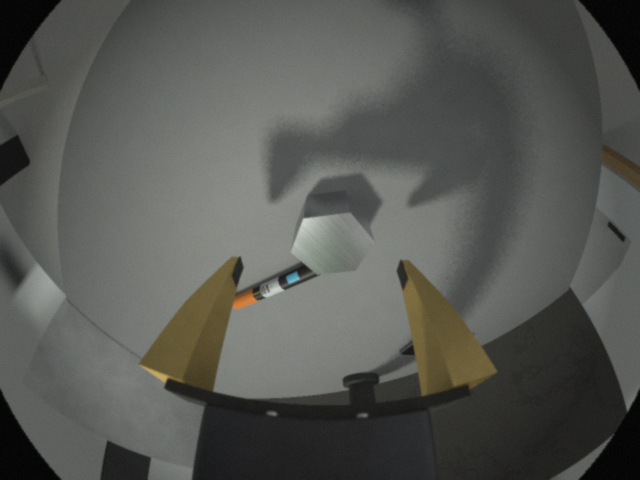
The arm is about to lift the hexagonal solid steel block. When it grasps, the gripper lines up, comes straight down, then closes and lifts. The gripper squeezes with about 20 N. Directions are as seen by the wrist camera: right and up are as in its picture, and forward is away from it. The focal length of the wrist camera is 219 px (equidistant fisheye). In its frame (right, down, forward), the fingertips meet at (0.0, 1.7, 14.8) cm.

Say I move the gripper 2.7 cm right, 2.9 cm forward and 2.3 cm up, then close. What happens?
It's held firmly, and lifts cleanly.
